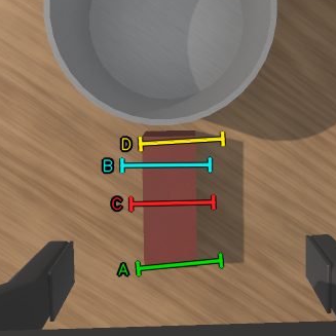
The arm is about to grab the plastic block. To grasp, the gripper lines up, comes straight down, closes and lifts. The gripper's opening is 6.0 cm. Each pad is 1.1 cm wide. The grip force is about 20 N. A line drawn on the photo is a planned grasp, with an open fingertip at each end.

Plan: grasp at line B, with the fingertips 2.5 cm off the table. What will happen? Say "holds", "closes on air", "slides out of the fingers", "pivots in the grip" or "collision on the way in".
holds
